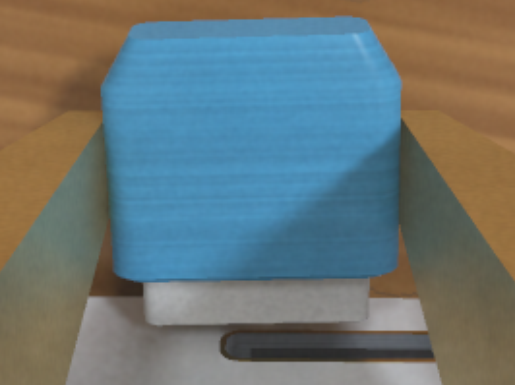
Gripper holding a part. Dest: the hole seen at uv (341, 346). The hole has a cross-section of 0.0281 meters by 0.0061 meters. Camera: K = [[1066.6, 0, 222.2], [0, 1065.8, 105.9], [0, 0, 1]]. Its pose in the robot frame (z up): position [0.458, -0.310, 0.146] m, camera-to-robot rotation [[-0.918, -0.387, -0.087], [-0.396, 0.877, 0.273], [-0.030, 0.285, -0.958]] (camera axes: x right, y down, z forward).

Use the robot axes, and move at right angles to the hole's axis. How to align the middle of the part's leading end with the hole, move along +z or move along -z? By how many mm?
2.8 mm +z

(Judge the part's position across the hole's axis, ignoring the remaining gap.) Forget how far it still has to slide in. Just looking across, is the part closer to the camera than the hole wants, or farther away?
farther away

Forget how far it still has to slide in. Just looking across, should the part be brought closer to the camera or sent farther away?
closer

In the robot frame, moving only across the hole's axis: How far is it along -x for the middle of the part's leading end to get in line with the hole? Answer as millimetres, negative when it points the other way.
9.4

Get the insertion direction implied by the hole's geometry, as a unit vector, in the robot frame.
[-0.40, 0.91, 0.00]

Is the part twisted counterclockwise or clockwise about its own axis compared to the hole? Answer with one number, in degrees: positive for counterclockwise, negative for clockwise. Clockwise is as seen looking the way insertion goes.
0

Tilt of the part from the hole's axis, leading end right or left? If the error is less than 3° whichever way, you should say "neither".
neither

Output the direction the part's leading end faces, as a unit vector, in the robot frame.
[-0.43, 0.90, -0.02]

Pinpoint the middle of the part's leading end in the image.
(256, 313)

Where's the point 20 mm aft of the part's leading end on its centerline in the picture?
(252, 162)

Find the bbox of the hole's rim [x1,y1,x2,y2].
[226, 333, 458, 359]

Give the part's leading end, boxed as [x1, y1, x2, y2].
[146, 301, 368, 326]

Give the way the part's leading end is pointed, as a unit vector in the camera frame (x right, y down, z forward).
[0.03, 0.95, 0.30]

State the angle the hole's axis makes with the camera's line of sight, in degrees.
61

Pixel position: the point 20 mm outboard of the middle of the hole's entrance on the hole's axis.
(345, 192)

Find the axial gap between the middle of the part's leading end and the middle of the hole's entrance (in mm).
2.9

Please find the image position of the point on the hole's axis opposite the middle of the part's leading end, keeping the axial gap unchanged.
(341, 324)
